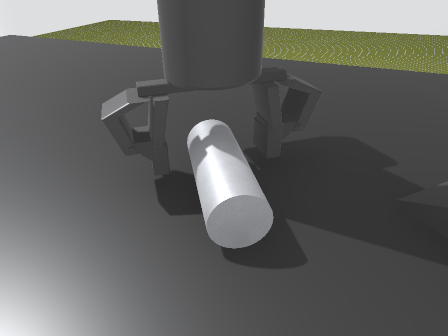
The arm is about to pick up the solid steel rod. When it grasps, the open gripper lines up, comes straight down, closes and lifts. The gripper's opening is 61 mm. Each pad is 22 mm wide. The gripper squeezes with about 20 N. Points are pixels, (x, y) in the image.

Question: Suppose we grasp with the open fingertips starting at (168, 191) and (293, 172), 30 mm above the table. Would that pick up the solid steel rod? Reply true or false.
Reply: false
